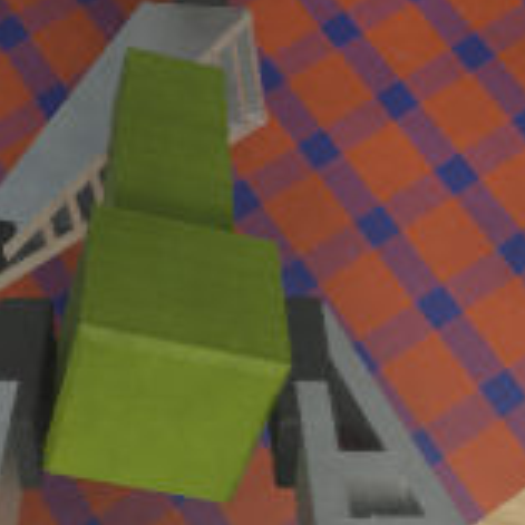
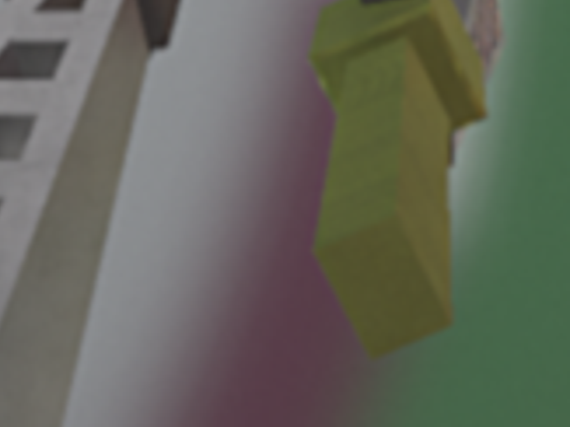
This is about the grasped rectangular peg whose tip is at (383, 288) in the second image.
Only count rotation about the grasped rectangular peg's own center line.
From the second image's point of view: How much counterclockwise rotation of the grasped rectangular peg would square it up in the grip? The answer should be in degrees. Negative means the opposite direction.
-15.1

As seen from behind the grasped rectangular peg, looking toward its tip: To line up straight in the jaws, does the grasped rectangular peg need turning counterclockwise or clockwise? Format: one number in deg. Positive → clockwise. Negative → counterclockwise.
-15.1

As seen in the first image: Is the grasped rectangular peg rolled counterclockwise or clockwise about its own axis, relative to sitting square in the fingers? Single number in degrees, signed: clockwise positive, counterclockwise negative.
15.1
